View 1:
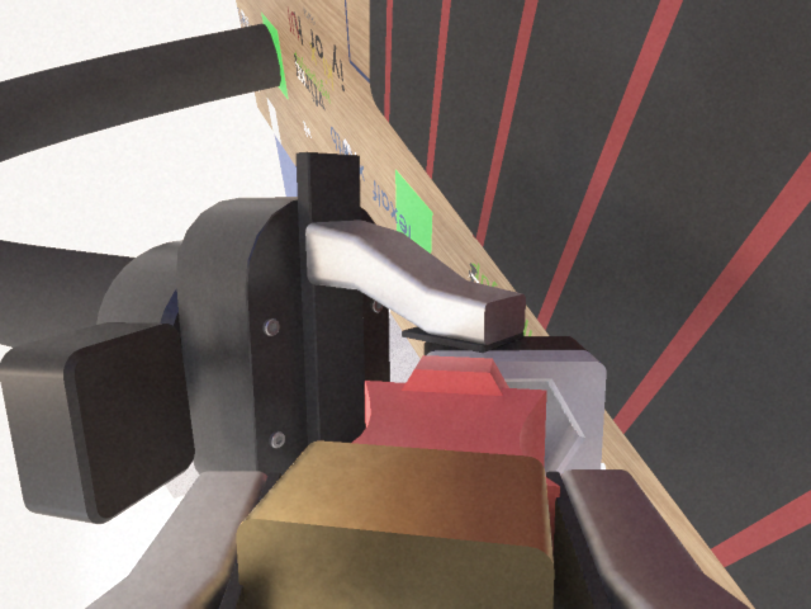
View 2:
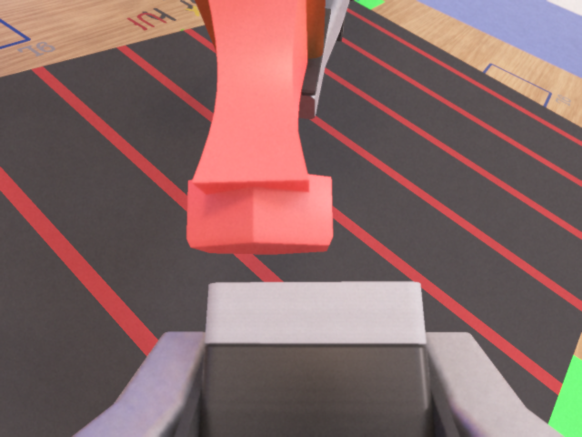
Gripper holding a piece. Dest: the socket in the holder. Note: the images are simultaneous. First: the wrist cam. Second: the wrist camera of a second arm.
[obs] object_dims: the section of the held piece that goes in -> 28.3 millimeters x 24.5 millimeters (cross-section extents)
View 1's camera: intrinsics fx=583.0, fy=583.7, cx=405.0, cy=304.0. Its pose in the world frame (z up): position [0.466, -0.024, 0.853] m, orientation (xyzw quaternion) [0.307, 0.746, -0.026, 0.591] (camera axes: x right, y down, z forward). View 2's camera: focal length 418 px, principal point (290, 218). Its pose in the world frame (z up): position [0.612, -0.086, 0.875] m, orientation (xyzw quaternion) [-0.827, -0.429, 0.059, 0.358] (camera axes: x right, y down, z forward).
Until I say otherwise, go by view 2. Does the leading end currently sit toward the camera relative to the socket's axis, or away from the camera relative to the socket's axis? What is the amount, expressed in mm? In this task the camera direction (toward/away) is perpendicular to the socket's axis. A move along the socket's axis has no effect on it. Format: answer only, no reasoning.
Toward, 12.7 mm

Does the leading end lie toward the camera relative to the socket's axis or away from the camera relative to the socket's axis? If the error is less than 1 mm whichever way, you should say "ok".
Toward

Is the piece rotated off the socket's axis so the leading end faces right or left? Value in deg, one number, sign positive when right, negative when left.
1.0

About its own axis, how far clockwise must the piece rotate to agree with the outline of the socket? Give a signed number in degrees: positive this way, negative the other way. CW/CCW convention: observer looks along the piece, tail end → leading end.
0.0

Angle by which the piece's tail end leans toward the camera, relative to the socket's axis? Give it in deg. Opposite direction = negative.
10.2
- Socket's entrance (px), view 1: (513, 438)
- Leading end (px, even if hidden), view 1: (457, 412)
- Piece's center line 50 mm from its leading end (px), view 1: (415, 552)
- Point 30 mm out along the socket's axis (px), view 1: (543, 508)
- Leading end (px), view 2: (264, 249)
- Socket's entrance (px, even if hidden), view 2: (313, 299)
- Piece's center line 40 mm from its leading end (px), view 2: (263, 47)
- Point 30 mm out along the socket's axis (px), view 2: (311, 167)
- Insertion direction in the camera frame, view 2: [0.00, 0.94, -0.33]
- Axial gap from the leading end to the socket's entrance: 7.3 mm
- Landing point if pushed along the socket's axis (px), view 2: (262, 289)
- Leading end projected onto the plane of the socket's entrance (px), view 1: (455, 400)
